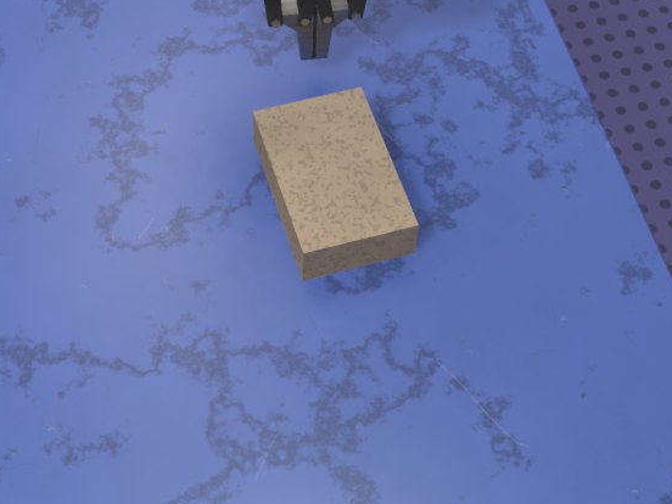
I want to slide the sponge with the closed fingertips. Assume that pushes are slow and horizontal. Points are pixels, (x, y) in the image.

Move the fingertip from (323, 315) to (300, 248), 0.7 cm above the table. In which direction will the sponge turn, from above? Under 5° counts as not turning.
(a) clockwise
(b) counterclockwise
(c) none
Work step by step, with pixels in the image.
In the image, it goes mostly up.
The center of mass is at (332, 181). Projected to the push's height, it's at (332, 188).
The push's line passes left of the center of mass.
Pushing up, left of the center of mass, turns it clockwise.
Answer: a
